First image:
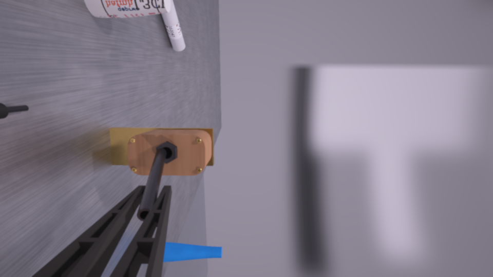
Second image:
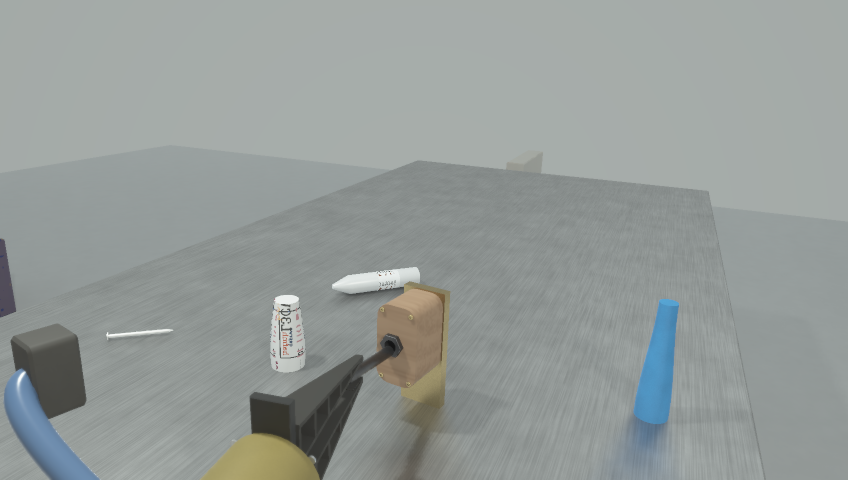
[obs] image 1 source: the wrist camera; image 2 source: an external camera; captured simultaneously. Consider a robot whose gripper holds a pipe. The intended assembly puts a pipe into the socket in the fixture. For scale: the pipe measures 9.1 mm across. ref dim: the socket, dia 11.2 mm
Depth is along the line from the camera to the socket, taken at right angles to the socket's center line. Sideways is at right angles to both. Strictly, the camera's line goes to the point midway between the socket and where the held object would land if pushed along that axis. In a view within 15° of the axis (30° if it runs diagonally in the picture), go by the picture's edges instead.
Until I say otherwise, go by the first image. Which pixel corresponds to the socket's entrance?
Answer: (166, 152)
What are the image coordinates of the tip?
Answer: (161, 152)
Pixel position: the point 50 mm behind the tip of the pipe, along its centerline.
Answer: (154, 179)
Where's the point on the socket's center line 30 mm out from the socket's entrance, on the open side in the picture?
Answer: (154, 160)
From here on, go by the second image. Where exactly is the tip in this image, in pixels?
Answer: (388, 351)
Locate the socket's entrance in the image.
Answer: (390, 346)
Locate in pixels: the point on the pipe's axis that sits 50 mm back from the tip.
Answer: (364, 366)
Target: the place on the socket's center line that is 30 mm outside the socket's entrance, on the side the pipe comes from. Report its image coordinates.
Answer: (368, 360)
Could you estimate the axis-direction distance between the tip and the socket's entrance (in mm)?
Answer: 1.5 mm
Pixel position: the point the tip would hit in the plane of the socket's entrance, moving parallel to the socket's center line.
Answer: (389, 350)
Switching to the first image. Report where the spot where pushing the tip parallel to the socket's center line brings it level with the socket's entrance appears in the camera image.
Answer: (161, 152)
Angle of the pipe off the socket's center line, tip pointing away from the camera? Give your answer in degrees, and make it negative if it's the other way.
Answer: 4
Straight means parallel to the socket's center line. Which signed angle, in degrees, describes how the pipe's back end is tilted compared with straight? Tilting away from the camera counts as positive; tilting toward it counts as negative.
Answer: -4°
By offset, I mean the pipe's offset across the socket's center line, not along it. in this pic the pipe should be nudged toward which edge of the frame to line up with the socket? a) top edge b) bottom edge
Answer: b
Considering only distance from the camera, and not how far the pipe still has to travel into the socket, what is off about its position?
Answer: It is too far from the camera
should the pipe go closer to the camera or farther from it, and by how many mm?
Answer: closer to the camera, 3.2 mm
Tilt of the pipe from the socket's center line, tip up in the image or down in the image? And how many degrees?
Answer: Up, 16°
